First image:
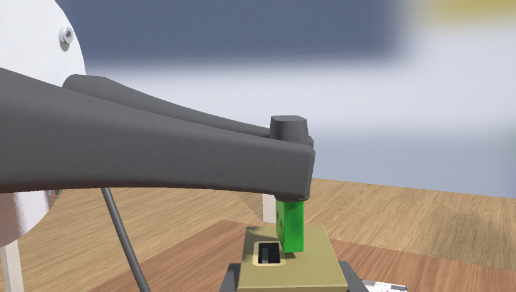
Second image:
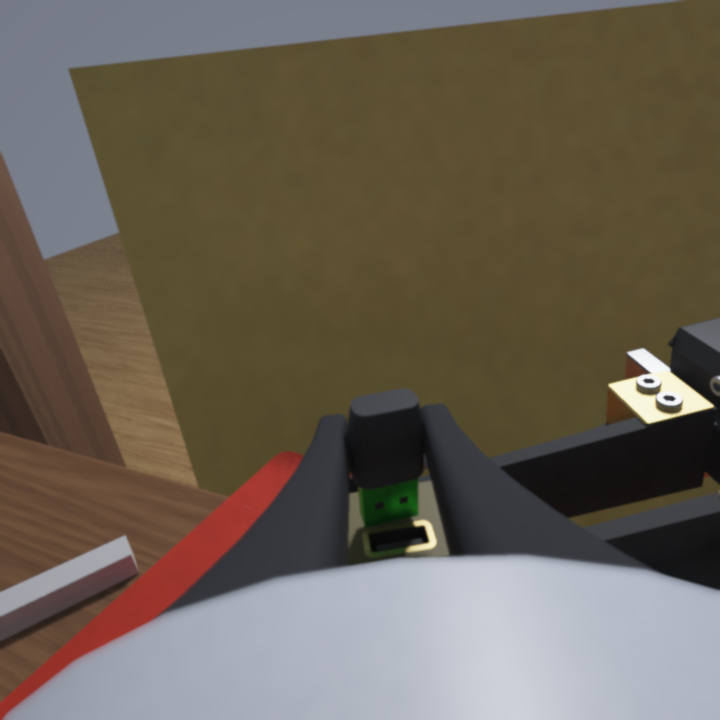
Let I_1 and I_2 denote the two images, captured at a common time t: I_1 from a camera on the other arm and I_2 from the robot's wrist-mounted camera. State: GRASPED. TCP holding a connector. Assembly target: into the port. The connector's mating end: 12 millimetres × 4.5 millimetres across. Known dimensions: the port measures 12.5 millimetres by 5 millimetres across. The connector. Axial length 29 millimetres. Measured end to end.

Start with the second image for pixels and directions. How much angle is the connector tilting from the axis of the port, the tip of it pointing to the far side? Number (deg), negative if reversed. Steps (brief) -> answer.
Tip at (389, 514)
20 mm back along its center line: (386, 441)
If it were straight, that would be at (382, 443)
The difference has a component of 1.1 px to the far side
At about 3.31 px/mm, that's 1.1 / 3.31 = 0.3 mm
Its rear end leans asin(0.3 / 20) = 1° that way, so its tip points to the near side
=> -1
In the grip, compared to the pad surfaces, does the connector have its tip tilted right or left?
left
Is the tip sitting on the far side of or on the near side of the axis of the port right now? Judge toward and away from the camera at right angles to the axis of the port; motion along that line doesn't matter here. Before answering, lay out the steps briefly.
The second image: tip at (389, 514), port at (398, 538)
The first image: tip at (289, 242), port at (269, 252)
Let g be the gap along the axis, d the offset away from the second image's camera, and s the offset to the right in the second image
s ≈ -1.6 mm
In the second image it looks 4.9 mm out along the axis: 0.64 g + 0.77 d + 0.01 s = 4.9
In the first image it looks 2.3 mm out along the axis: 0.93 g - 0.04 d - 0.38 s = 2.3
Solving: g = 2.0 mm, d = 4.7 mm
=> far side
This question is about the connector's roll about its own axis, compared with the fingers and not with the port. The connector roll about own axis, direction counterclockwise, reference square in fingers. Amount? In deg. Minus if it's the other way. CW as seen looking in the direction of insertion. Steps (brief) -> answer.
Across its tip, its midline runs from (362, 521) to (415, 508)
Square in the fingers, that would run from (361, 516) to (417, 513)
So it's rolled about 13° counterclockwise
=> 13
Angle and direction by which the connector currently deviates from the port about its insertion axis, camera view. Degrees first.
7° counterclockwise
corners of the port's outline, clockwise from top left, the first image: (258, 243), (278, 242), (280, 263), (257, 264)
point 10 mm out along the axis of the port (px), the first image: (267, 211)
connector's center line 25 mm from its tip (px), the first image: (288, 137)
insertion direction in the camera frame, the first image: [0.03, 0.99, 0.14]
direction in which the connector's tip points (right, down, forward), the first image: [0.02, 0.99, 0.17]
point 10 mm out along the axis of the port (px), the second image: (395, 504)
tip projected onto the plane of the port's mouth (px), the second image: (389, 521)
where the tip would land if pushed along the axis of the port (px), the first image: (289, 250)
